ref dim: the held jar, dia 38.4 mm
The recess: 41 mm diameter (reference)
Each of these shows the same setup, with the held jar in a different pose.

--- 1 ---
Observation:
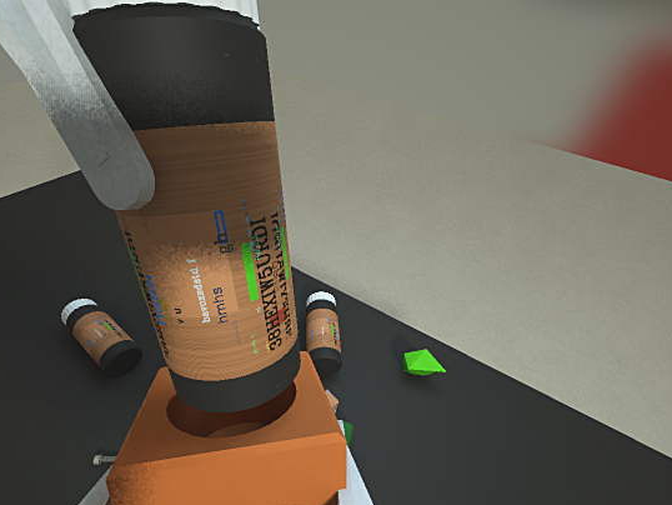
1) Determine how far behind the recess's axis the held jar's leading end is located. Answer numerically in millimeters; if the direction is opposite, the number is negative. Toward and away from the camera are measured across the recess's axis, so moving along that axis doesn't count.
-2.4

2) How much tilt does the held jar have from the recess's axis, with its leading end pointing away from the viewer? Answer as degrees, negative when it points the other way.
+9

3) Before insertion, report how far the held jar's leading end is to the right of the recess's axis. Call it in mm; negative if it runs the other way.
+2.8

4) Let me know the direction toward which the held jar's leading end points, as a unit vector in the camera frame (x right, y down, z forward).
[0.08, 0.89, 0.45]

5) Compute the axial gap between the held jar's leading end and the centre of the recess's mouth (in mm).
9.3

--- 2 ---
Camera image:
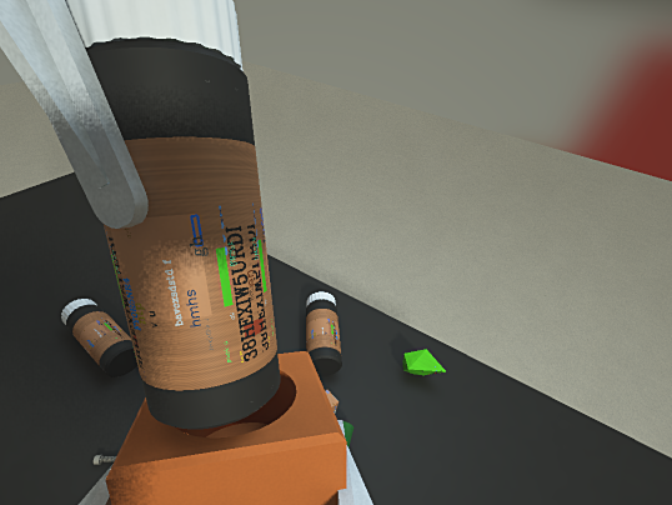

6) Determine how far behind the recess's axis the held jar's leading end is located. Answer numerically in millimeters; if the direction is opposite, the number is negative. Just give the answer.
-4.8

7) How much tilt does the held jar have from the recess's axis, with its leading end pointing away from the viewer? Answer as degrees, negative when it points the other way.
-1

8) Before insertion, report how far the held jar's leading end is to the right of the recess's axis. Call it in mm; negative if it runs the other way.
-4.6

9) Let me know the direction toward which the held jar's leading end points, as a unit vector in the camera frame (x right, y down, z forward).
[0.08, 0.96, 0.29]

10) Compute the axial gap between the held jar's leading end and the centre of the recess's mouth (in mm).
4.8

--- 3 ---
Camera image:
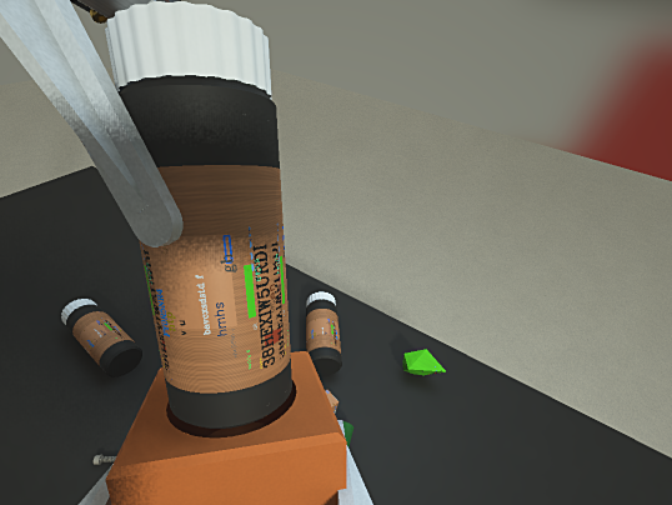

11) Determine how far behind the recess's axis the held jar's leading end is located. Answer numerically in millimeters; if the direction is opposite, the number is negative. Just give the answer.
0.0

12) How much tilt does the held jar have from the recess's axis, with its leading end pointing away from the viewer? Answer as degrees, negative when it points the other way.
0

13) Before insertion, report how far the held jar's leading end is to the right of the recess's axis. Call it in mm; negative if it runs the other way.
0.0

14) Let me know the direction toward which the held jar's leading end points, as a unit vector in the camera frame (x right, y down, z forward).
[0.04, 0.95, 0.30]

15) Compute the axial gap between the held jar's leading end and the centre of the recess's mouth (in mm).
0.3

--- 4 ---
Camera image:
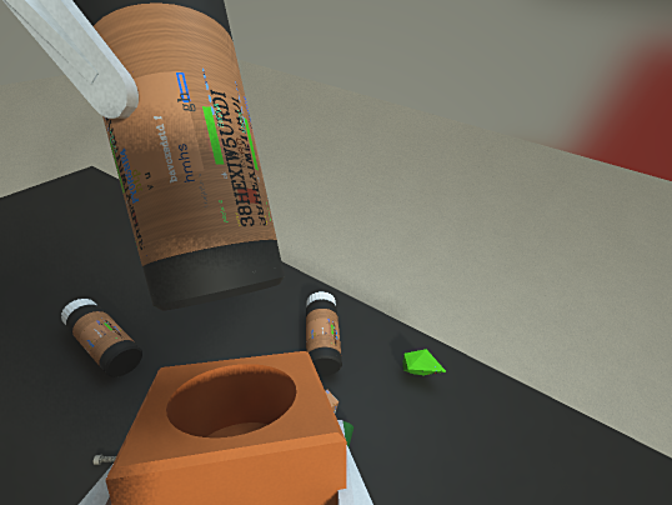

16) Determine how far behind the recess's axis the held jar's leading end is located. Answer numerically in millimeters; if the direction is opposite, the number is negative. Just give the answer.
+0.5

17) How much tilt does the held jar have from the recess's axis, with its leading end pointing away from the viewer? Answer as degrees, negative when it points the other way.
-14

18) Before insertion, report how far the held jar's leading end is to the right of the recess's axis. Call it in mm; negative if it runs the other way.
+0.4

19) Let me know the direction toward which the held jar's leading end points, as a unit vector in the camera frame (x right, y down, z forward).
[0.21, 0.97, 0.10]

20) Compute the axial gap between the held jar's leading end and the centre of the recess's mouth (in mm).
33.1

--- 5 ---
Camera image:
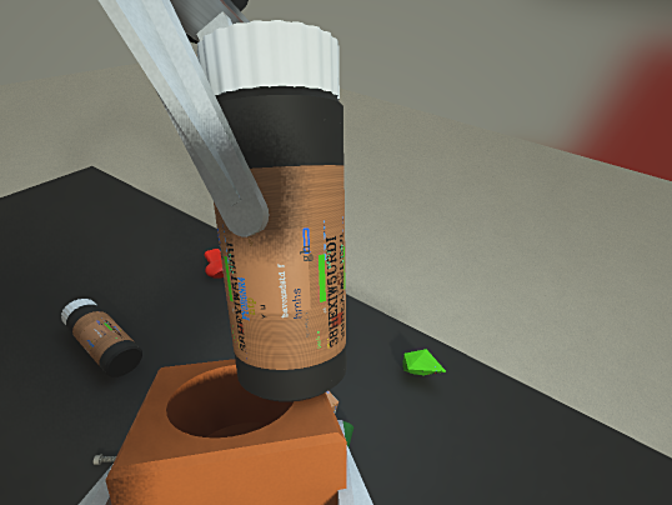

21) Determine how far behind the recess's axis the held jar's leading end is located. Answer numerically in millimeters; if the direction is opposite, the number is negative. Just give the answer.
+8.5

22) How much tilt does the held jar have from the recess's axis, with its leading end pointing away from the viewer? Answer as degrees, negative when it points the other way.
+2

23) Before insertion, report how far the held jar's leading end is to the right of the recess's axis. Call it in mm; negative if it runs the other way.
+20.4

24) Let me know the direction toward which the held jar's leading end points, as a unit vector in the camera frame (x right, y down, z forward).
[0.05, 0.94, 0.33]

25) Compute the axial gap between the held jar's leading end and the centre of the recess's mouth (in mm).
0.8

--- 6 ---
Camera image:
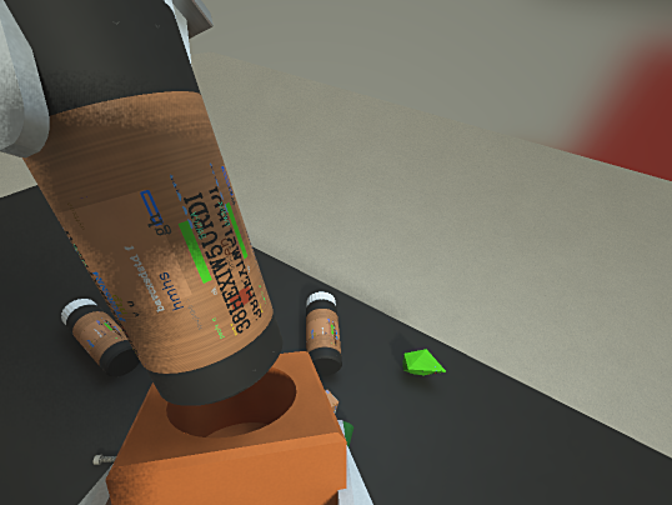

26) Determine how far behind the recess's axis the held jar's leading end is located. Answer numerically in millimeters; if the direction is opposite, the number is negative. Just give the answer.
-2.9

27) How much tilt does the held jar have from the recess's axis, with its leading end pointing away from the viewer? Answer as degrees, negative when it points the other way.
+6

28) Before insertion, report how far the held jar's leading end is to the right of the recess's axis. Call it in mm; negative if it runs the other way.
-1.8

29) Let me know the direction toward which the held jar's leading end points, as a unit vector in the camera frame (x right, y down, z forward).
[0.24, 0.87, 0.44]

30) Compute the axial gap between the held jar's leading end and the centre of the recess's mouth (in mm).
13.2

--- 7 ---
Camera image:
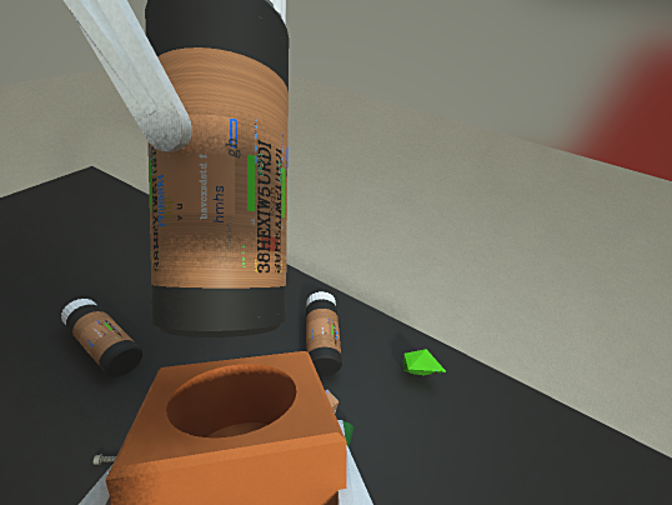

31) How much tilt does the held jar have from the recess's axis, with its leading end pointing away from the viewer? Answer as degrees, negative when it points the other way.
-11

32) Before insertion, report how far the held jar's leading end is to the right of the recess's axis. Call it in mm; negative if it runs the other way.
-1.0

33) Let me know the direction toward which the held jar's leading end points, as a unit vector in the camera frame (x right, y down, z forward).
[-0.02, 1.00, 0.09]

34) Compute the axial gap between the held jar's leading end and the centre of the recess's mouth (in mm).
24.0

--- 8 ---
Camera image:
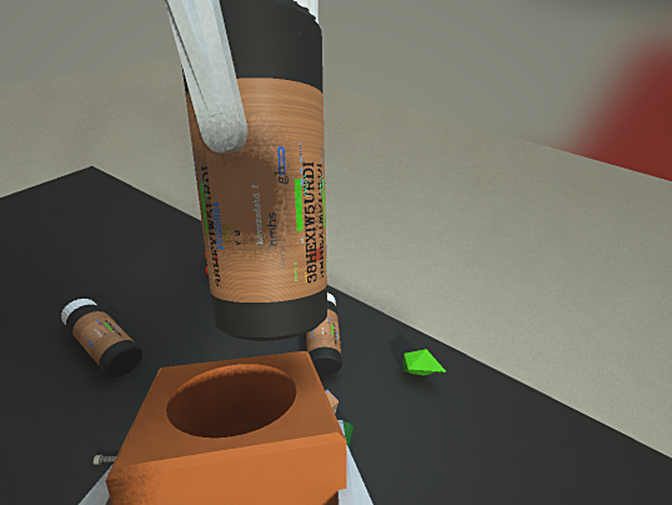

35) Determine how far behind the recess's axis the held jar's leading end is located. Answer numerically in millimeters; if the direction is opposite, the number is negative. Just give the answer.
+11.4

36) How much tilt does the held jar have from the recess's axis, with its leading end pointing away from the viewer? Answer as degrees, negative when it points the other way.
0

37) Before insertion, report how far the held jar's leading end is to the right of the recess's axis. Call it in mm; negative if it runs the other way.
+15.0

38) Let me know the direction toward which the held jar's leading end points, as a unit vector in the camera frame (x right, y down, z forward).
[0.04, 0.95, 0.30]

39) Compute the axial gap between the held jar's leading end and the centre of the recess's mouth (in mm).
19.9
